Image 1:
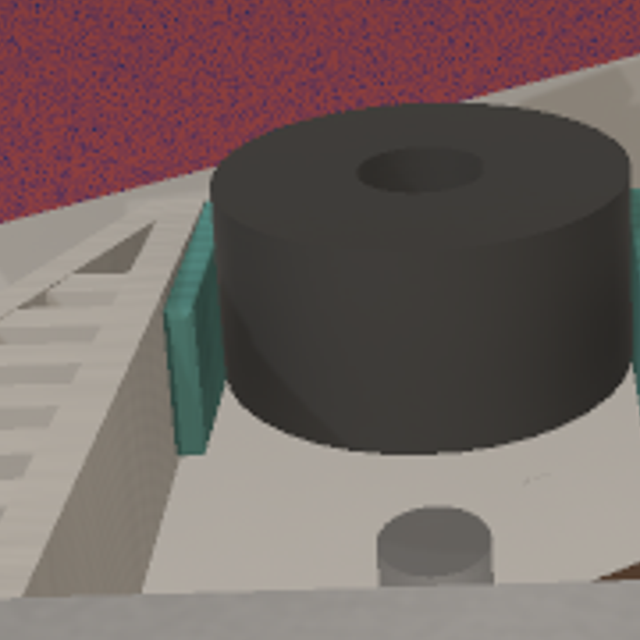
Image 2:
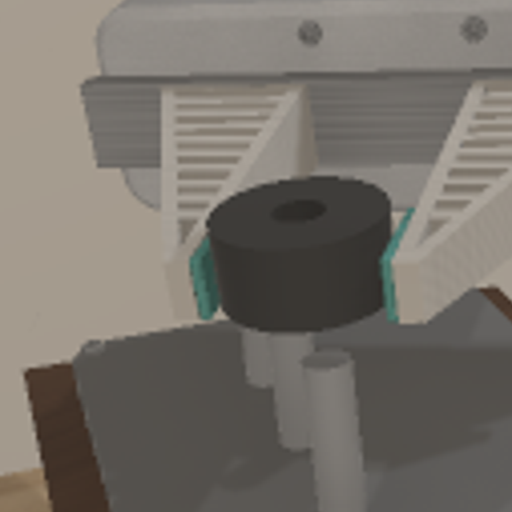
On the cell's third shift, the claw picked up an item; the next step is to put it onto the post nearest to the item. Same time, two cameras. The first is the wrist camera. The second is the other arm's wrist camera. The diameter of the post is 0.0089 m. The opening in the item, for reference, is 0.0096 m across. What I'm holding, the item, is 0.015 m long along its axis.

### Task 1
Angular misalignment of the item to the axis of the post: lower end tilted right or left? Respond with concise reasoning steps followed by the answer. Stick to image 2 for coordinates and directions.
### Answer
Lower end at (310, 293)
10 mm back along its center line: (302, 239)
If it were straight, that would be at (303, 237)
The difference has a component of 1.6 px left
At about 5.99 px/mm, that's 1.6 / 5.99 = 0.3 mm
Its tail end leans asin(0.3 / 10) = 2° that way, so its lower end points right
Answer: Right
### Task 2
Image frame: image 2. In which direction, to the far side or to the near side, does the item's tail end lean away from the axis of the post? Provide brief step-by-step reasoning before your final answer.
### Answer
If it were straight, the item would be seen about 70° from end-on
It's seen about 65° from end-on
Its tail end leans 70 - 65 = 5° to the near side, so its lower end points to the far side
Answer: Near side
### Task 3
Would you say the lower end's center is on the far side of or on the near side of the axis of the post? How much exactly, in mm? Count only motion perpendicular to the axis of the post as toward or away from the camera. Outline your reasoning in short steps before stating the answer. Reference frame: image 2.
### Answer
Image 2: lower end at (310, 293), post at (326, 359)
Image 1: lower end at (429, 357), post at (434, 540)
Let g be the gap along the axis, d the offset away from image 2's camera, and s the offset to the right in image 2
s ≈ -1.4 mm
In image 2 it looks 11.6 mm out along the axis: 0.92 g + 0.38 d = 11.6
In image 1 it looks 13.6 mm out along the axis: 0.8 g - 0.58 d - 0.15 s = 13.6
Solving: g = 14.1 mm, d = -3.6 mm
Answer: Near side, 3.6 mm
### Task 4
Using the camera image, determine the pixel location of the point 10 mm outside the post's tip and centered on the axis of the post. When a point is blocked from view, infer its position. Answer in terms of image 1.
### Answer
(428, 430)
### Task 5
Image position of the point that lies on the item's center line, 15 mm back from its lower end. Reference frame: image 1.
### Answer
(421, 171)
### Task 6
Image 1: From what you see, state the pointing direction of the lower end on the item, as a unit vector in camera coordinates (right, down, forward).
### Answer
[0.03, 0.94, 0.34]
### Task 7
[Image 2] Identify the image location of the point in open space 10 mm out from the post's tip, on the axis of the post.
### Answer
(320, 307)
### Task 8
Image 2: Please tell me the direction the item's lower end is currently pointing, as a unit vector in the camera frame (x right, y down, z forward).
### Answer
[0.08, 0.85, 0.52]
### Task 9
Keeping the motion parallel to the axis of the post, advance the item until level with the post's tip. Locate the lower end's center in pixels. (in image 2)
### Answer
(319, 368)
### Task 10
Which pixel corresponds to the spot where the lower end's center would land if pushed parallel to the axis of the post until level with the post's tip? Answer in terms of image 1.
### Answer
(437, 510)
